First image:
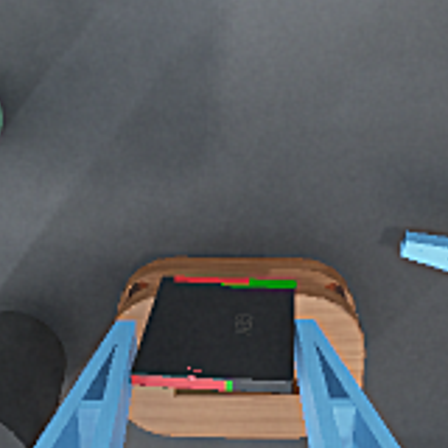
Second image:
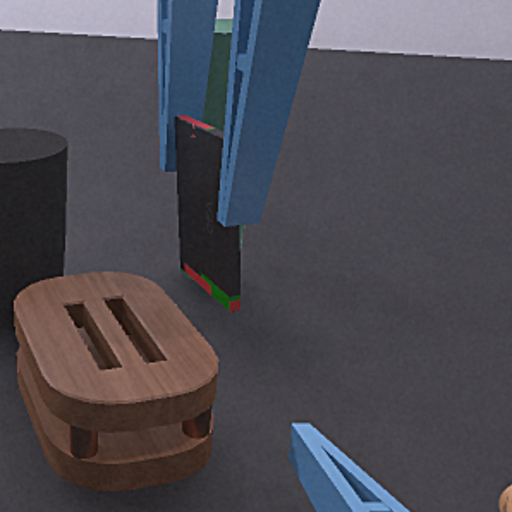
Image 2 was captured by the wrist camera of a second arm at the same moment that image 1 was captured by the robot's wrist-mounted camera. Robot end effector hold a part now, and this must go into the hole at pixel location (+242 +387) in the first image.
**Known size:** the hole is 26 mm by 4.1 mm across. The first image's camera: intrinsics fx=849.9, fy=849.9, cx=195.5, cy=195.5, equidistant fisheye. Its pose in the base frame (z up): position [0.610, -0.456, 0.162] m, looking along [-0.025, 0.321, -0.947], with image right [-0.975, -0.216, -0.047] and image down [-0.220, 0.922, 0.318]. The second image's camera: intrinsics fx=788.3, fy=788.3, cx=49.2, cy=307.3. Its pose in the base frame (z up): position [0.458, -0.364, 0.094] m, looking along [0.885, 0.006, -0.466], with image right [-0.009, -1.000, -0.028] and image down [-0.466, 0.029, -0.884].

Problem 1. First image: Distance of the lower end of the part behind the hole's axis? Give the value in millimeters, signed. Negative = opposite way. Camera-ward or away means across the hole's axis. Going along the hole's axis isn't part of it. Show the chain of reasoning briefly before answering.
The first image: leading end at [228, 282], hole at [242, 387]
The second image: leading end at [208, 288], hole at [91, 332]
Let g be the gap along the axis, d the offset away from the first image's camera, and s the offset to the right in the first image
s ≈ -2.7 mm
In the first image it looks -18.7 mm out along the axis: 0.52 g + 0.85 d + 0.01 s = -18.7
In the second image it looks 8.7 mm out along the axis: 0.87 g - 0.14 d - 0.48 s = 8.7
Solving: g = 4.5 mm, d = -24.7 mm
Answer: -24.7

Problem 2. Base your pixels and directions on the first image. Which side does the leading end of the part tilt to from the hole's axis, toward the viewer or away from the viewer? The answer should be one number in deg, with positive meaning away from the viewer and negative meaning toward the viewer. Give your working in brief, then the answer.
If it were straight, the part would be seen about 24° from end-on
It's seen about 28° from end-on
Its rear end leans 28 - 24 = 4° away from the viewer, so its leading end points toward the viewer
Answer: -4

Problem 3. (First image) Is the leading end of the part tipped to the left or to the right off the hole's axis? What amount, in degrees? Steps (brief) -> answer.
Leading end at [228, 282]
30 mm back along its center line: [212, 377]
If it were straight, that would be at [226, 367]
The difference has a component of 14.5 px to the left
At about 6.78 px/mm, that's 14.5 / 6.78 = 2.1 mm
Its rear end leans asin(2.1 / 30) = 4° that way, so its leading end points to the right
Answer: 4 deg right

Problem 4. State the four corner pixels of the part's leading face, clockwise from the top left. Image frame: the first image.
[162, 275], [296, 280], [295, 290], [162, 285]

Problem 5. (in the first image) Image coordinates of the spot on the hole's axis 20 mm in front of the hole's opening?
[242, 446]

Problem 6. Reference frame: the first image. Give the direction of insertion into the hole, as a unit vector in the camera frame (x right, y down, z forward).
[0.05, -0.32, 0.95]

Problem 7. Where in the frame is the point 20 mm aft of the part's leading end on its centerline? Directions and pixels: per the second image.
[206, 190]

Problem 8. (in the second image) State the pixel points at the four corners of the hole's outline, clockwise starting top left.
[64, 303], [83, 301], [123, 365], [101, 369]

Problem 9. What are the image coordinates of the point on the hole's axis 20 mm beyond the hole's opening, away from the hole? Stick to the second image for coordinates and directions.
[91, 235]

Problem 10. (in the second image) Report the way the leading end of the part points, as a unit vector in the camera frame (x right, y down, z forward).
[0.10, 0.90, 0.41]

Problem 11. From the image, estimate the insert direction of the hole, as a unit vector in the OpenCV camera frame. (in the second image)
[0.03, 0.88, 0.47]

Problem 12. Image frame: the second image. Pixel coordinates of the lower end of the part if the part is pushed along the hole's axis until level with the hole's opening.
[206, 308]

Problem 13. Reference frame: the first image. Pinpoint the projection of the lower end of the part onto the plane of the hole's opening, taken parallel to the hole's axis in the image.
[229, 272]

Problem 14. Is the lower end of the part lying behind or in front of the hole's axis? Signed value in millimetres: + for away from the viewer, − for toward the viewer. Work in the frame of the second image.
+11.4
